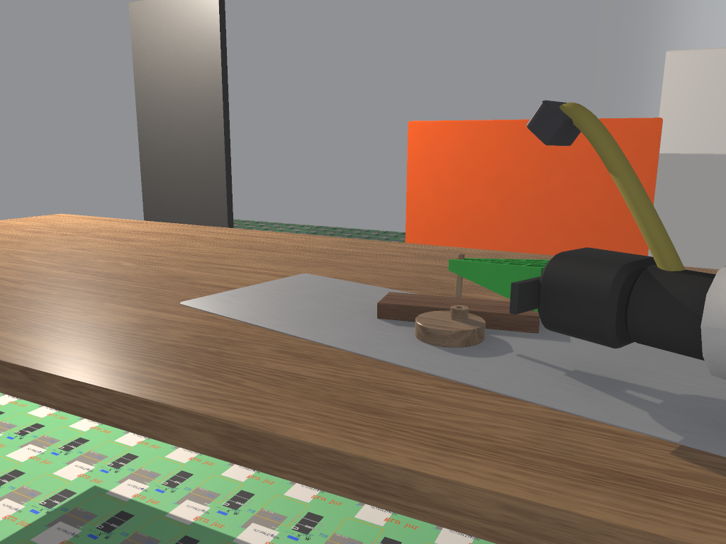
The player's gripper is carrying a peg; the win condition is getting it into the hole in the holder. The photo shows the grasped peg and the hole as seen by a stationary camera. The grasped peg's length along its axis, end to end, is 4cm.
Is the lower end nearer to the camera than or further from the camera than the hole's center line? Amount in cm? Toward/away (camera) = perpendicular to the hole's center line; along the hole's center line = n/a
Unclear from this view: probably between 0.6 cm nearer and 0.9 cm further. I'd look again from closer, or from another side.
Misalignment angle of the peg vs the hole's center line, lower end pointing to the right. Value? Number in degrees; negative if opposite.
-2
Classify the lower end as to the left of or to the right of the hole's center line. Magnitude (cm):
0.2 cm left
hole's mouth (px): (459, 307)
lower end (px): (458, 297)
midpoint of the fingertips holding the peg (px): (454, 264)
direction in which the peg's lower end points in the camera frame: [-0.03, 0.97, 0.24]
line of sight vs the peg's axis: 74°
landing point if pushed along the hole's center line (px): (457, 306)
